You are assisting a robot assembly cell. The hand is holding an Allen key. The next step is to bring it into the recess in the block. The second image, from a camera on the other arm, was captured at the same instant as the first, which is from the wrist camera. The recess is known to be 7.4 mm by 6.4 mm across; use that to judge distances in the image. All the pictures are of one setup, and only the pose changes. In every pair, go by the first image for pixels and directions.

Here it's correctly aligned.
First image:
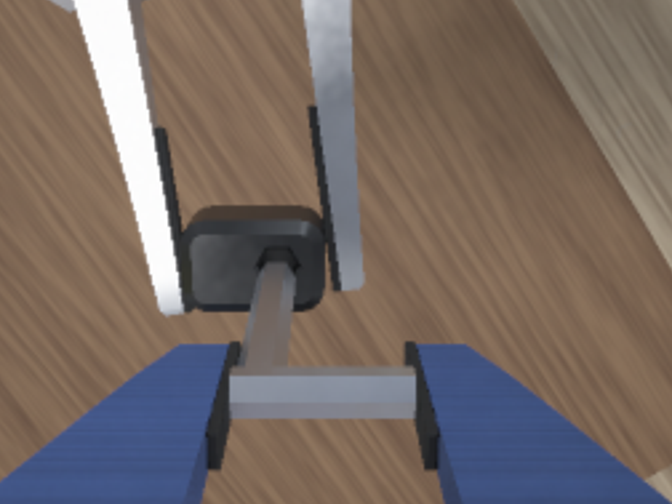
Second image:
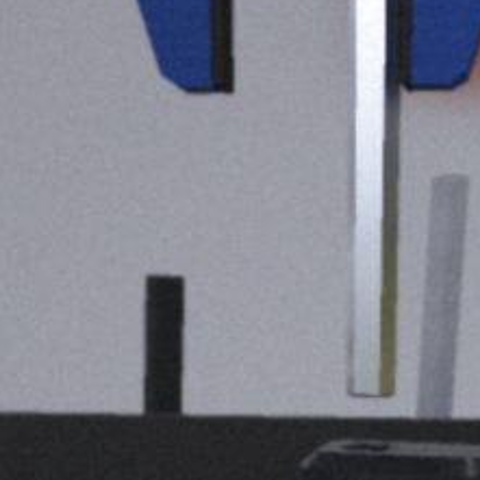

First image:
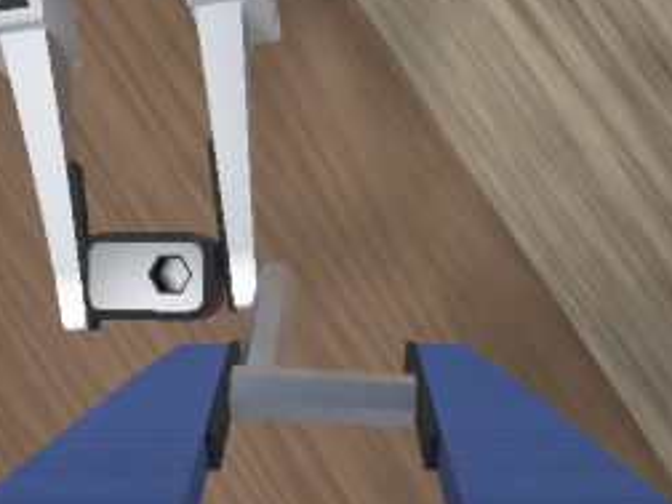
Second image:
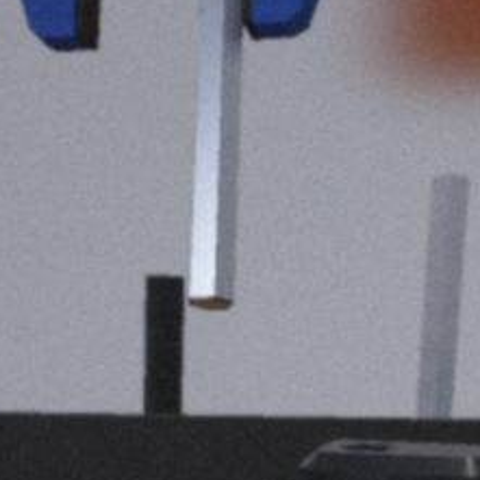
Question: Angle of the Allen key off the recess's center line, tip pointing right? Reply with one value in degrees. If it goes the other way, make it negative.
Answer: -2
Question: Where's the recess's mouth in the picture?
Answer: x=169, y=274
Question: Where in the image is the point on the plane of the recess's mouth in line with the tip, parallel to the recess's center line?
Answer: x=284, y=277

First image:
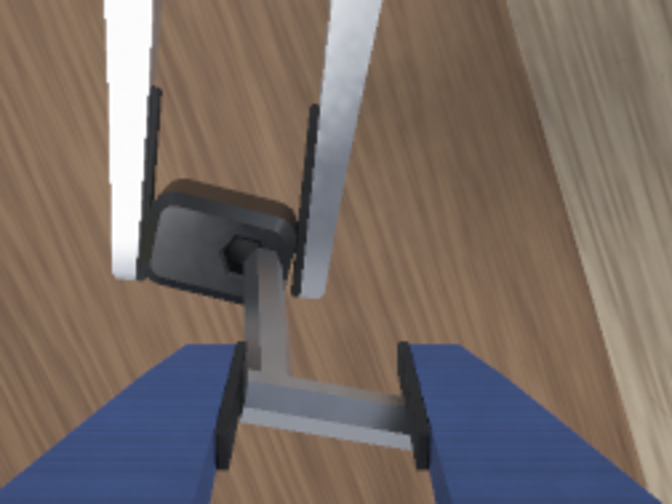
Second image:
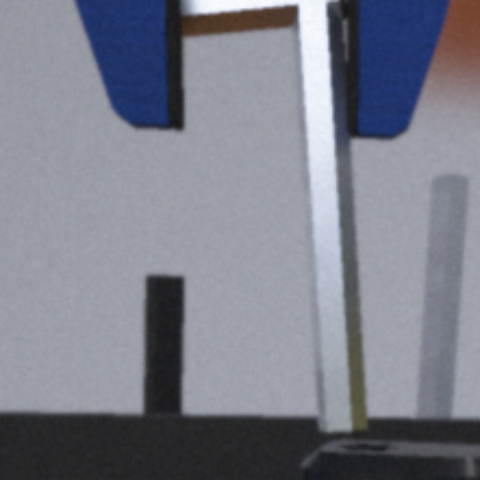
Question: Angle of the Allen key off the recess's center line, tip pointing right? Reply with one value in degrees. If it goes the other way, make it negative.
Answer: -4
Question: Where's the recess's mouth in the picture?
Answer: x=243, y=258
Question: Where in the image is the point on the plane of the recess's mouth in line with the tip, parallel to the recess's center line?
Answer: x=263, y=261

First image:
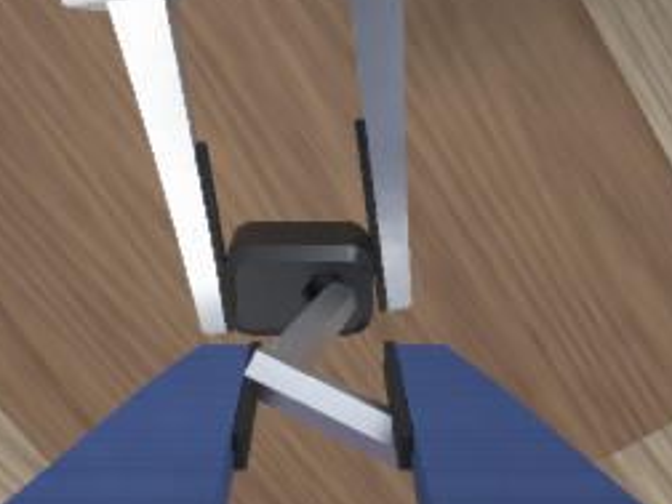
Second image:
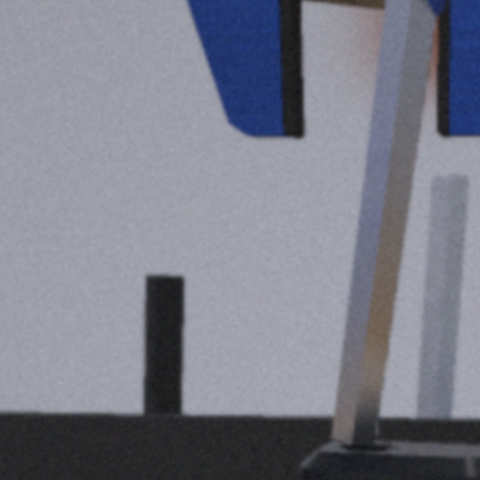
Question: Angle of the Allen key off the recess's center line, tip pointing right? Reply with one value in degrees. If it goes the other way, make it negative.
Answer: +9
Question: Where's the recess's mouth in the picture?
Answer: x=325, y=294
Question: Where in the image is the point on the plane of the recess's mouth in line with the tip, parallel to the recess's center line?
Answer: x=339, y=297
